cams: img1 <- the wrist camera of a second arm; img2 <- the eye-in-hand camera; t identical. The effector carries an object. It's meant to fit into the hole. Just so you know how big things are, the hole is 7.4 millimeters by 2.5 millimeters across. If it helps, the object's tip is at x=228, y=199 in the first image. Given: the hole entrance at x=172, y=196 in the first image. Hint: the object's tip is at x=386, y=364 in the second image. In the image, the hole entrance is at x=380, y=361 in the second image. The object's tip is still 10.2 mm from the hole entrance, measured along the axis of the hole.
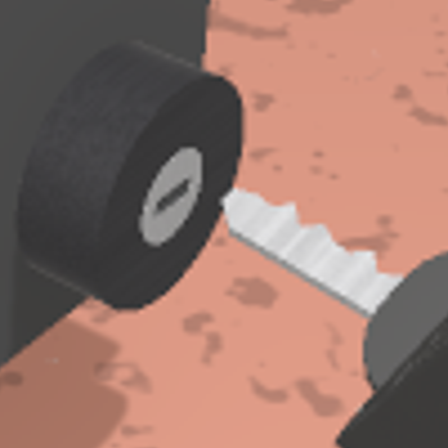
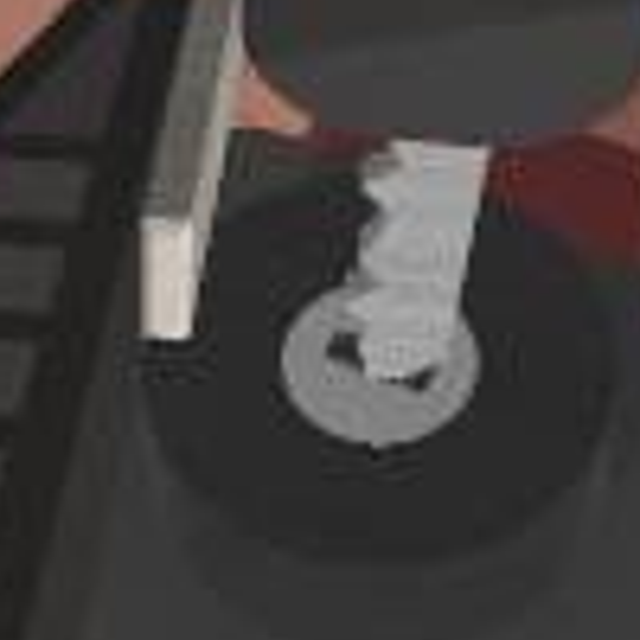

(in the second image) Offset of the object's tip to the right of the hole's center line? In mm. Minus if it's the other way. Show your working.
Tip at x=386, y=364, hole at x=380, y=361
Gap along the axis ≈ 10.2 mm
Pushed straight in, it lands at x=385, y=446
Its miss has a component of 5.9 px to the right
Scale that way ≈ 15.21 px/mm
Offset = 5.9 / 15.21 = 0.4 mm
Answer: 0.4
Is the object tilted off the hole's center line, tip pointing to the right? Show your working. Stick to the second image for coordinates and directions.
Tip at x=386, y=364
30 mm back along its center line: x=441, y=61
If it were straight, that would be at x=387, y=75
The difference has a component of 54.1 px to the right
At about 18.09 px/mm, that's 54.1 / 18.09 = 3.0 mm
Its tail end leans asin(3.0 / 30) = 6° that way, so its tip points to the left
Answer: No
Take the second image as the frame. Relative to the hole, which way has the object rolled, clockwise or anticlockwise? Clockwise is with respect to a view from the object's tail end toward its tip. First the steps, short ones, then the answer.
Across its tip, its midline runs from x=369, y=363 to x=402, y=366
Matched to the hole, that would run from x=370, y=358 to x=401, y=371
So it's rolled about 22° anticlockwise
Answer: Anticlockwise
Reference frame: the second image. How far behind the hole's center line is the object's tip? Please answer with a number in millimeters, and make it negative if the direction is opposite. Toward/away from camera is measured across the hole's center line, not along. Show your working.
The second image: tip at x=386, y=364, hole at x=380, y=361
The first image: tip at x=228, y=199, hole at x=172, y=196
Let g be the gap along the axis, d the offset away from the second image's camera, and s the offset to the right in the second image
s ≈ 0.4 mm
In the second image it looks -0.2 mm out along the axis: 0.54 g + 0.84 d = -0.2
In the first image it looks 6.3 mm out along the axis: 0.9 g + 0.4 d - 0.19 s = 6.3
Solving: g = 10.1 mm, d = -6.7 mm
Answer: -6.7
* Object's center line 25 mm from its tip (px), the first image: x=395, y=299
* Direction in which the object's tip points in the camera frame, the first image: [-0.69, -0.56, 0.46]
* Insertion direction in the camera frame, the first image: [-0.74, -0.47, 0.48]
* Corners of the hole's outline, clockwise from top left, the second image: x=338, y=328, x=438, y=366, x=422, y=394, x=322, y=355
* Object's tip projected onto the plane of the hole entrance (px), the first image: x=160, y=169
